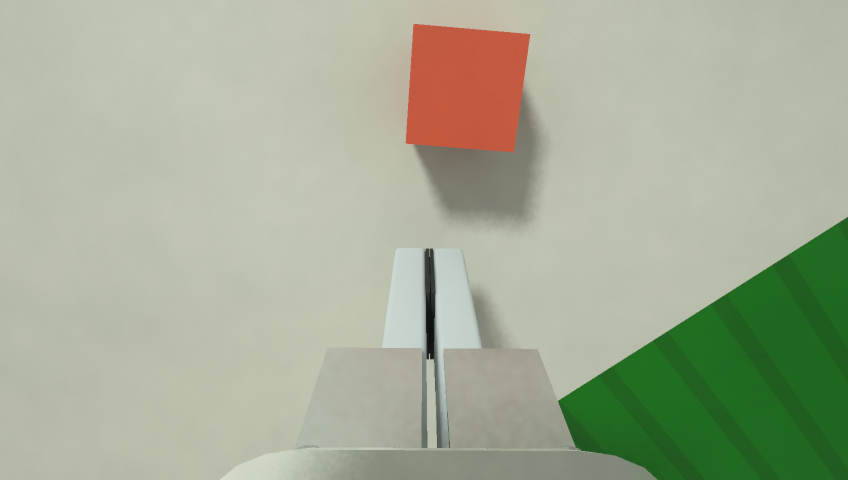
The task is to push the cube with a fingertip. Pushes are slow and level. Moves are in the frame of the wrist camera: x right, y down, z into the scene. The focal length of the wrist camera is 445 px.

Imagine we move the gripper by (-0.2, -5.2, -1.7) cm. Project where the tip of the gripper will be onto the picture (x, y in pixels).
(423, 114)

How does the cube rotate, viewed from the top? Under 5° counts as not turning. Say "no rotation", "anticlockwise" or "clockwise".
clockwise

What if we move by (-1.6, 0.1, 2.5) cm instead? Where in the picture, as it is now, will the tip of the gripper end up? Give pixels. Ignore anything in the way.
(388, 276)

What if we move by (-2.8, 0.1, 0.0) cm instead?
(347, 282)

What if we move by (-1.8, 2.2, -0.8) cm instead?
(373, 348)

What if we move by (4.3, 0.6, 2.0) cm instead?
(539, 288)

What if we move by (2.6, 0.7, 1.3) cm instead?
(497, 293)

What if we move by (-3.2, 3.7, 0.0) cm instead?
(334, 388)

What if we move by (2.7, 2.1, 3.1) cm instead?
(493, 322)
